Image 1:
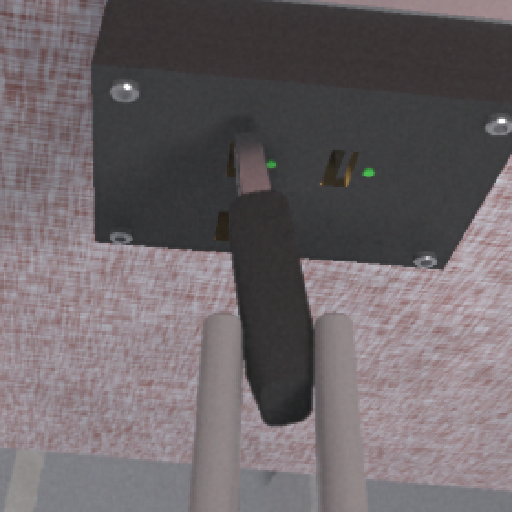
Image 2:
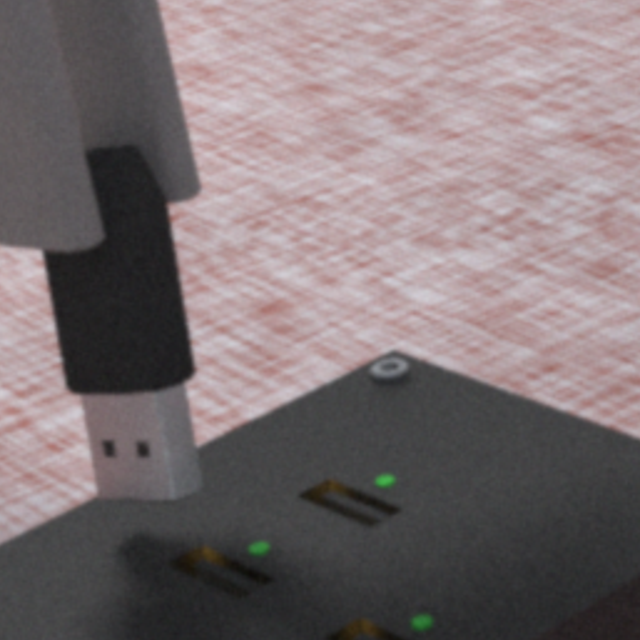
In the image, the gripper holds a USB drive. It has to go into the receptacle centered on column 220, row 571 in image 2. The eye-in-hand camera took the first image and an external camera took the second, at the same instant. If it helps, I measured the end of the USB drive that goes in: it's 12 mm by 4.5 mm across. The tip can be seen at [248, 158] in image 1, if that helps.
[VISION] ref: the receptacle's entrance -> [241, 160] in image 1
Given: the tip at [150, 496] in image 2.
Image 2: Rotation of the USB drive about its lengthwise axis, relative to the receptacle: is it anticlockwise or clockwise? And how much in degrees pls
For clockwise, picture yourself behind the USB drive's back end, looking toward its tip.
7.6 deg anticlockwise
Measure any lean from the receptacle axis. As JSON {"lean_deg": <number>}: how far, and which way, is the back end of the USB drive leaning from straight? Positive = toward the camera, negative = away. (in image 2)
{"lean_deg": -16.1}
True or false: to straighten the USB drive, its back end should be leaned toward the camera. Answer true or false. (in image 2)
true
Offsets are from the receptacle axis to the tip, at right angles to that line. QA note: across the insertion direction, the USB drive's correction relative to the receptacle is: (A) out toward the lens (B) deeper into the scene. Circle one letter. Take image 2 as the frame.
A
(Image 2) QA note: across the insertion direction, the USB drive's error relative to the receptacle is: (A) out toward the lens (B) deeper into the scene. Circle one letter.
B
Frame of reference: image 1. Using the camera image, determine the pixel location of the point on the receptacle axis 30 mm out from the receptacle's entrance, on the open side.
[231, 353]
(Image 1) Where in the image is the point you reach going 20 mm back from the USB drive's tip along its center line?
[266, 271]
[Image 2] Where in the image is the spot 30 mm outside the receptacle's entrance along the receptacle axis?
[178, 310]
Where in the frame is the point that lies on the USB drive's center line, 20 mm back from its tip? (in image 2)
[119, 311]
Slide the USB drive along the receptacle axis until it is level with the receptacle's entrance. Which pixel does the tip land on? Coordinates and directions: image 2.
[158, 541]
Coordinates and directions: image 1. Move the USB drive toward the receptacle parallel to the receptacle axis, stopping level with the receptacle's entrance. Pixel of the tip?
[249, 127]
